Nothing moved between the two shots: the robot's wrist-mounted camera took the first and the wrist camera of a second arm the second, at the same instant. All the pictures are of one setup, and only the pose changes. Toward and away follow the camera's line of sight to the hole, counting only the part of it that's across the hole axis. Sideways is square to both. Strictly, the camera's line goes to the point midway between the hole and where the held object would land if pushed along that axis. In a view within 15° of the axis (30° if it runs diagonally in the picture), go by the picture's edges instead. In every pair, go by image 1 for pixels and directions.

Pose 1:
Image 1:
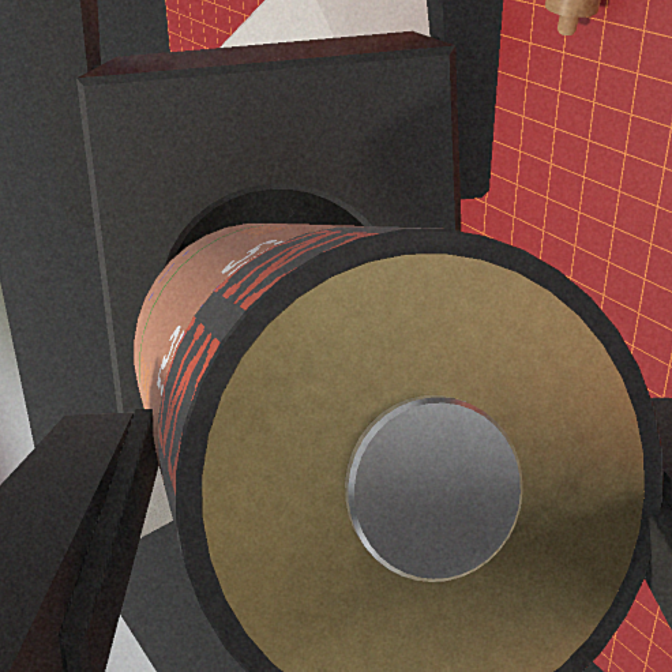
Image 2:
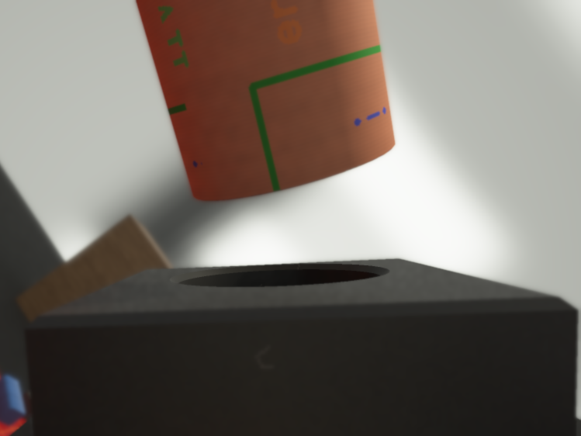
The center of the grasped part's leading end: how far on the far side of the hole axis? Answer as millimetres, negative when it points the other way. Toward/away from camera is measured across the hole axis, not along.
0.6

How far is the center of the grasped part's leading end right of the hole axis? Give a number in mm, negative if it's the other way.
-2.8

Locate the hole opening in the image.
[278, 299]

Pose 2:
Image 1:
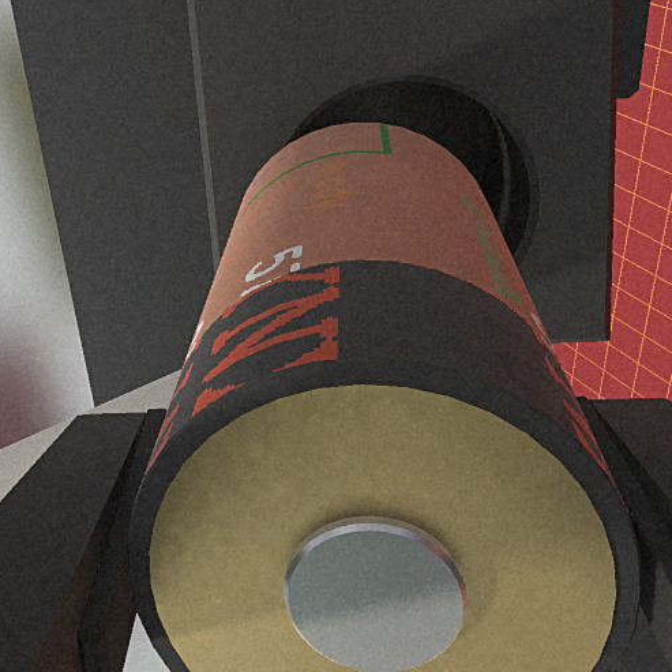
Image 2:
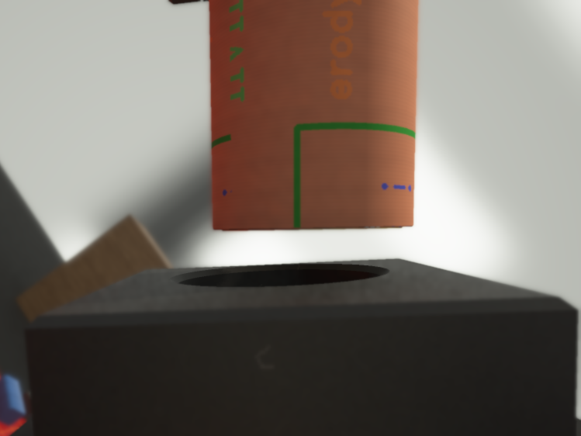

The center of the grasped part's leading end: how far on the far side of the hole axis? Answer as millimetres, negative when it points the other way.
2.0

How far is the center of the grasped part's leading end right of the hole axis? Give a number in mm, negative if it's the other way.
-6.3

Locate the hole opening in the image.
[402, 205]

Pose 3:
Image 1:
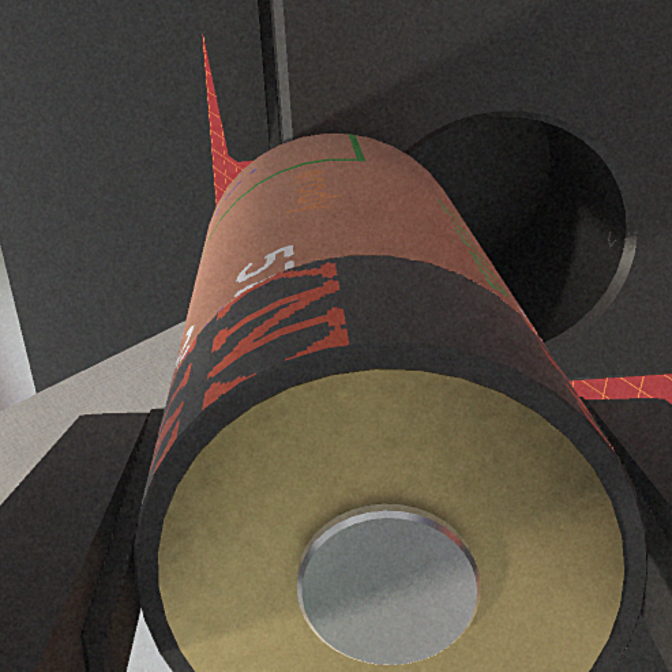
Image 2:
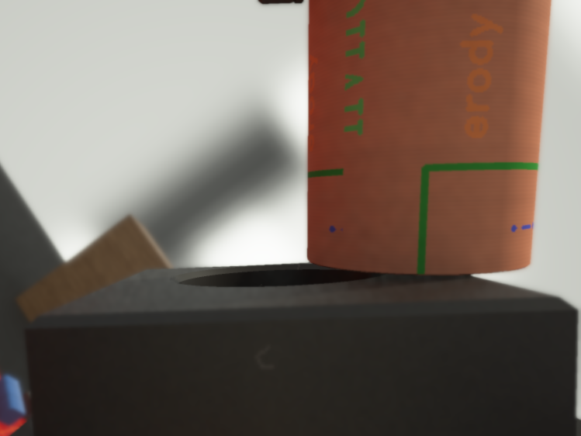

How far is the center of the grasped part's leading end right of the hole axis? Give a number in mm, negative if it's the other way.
-19.8

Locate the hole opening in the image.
[497, 244]

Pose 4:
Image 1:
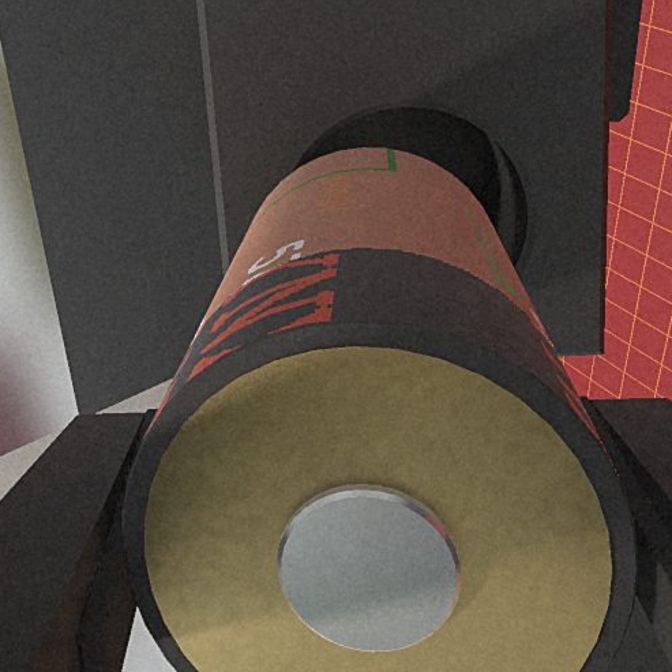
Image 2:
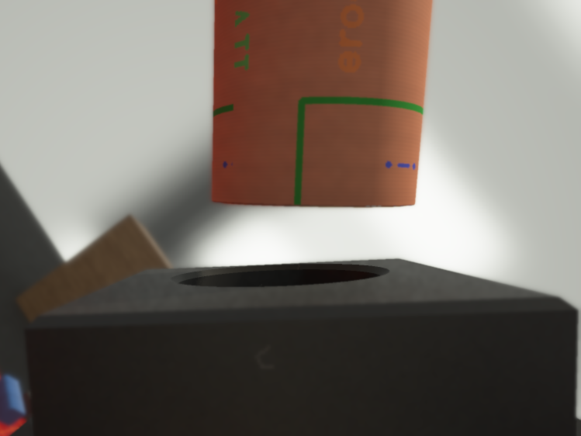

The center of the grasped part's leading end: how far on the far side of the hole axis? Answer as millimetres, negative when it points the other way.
0.9

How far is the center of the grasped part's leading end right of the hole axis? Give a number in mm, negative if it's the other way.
-6.3

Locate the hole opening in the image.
[406, 226]
